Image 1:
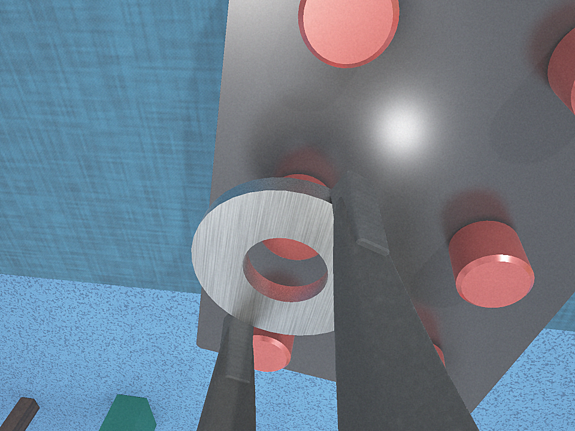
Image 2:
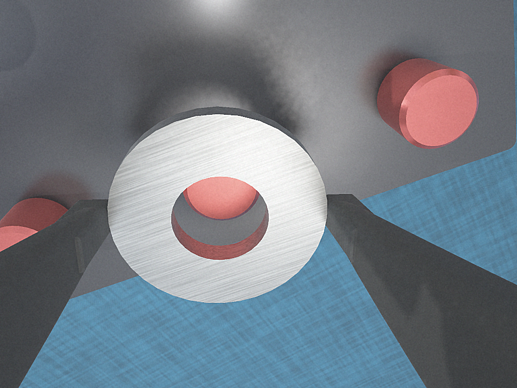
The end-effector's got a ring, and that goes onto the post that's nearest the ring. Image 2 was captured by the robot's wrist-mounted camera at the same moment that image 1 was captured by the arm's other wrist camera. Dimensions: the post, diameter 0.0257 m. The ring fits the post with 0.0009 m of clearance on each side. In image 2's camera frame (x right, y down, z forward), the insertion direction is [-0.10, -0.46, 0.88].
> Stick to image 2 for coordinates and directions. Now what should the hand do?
Move the ring 1 mm to the right. Then push it straight on.

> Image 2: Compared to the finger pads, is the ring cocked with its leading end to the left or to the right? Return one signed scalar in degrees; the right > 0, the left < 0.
0

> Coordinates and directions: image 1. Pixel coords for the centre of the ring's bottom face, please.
[288, 256]

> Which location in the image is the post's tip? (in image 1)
[292, 235]

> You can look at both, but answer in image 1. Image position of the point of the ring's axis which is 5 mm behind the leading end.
[286, 266]

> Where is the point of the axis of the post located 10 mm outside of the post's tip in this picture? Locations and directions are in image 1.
[288, 254]

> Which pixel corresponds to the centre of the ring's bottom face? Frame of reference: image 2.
[220, 207]

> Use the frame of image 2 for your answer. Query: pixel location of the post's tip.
[222, 189]

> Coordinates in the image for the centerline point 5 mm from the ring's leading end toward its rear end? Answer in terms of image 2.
[220, 216]

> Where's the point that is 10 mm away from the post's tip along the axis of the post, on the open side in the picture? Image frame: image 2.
[222, 204]

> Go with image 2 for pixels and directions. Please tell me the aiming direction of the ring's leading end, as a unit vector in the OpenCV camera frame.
[-0.09, -0.46, 0.88]

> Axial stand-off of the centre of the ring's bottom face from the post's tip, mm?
12 mm

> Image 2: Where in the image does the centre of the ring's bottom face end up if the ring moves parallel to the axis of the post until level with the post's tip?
[219, 189]

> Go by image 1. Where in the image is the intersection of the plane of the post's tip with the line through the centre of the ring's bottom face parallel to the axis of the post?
[293, 234]
